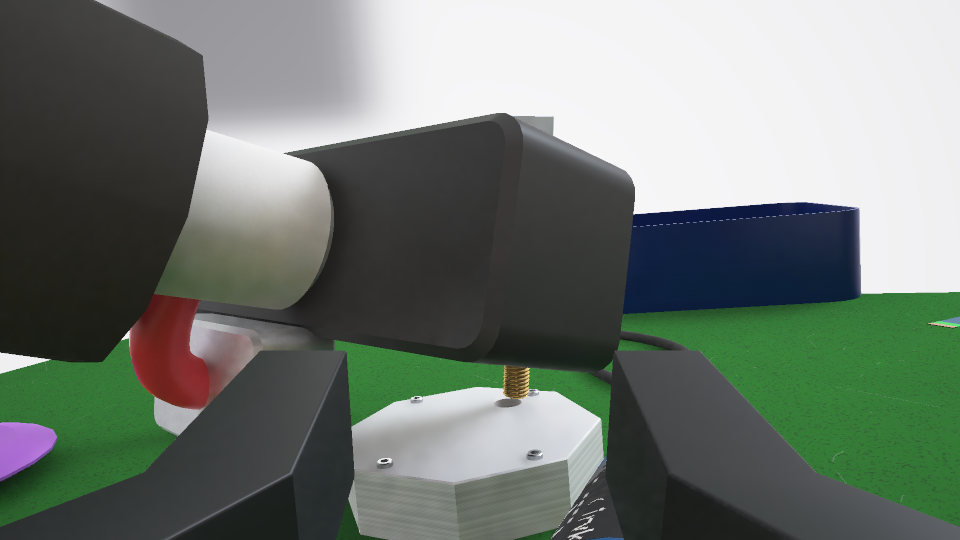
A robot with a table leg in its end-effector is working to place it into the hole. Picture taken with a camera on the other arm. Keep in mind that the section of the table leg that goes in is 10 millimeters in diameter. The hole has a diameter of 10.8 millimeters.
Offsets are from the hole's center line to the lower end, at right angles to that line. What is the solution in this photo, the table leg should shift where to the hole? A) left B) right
A
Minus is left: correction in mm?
-3.4 mm
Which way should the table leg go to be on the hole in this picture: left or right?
left
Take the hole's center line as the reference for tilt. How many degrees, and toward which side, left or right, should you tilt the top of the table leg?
6 degrees, left
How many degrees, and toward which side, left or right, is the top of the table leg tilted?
6 degrees, right
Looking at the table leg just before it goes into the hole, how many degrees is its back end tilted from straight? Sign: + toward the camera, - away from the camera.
+7°
